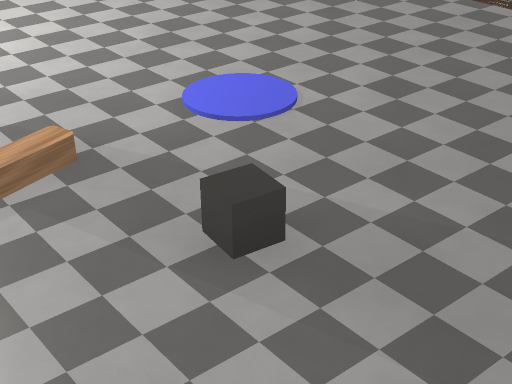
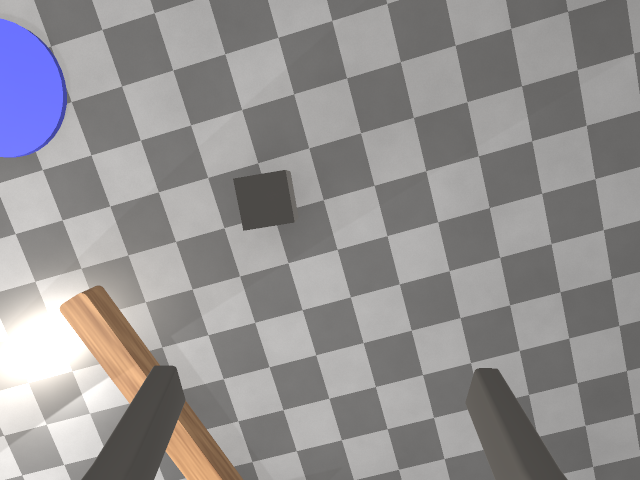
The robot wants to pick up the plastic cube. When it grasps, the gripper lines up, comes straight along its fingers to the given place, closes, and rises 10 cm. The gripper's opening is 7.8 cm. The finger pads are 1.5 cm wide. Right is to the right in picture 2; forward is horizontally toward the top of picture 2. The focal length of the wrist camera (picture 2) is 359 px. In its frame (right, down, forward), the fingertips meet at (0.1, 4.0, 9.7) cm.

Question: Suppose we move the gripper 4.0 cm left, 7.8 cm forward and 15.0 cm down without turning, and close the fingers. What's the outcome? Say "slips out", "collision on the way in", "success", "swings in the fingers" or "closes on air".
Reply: closes on air
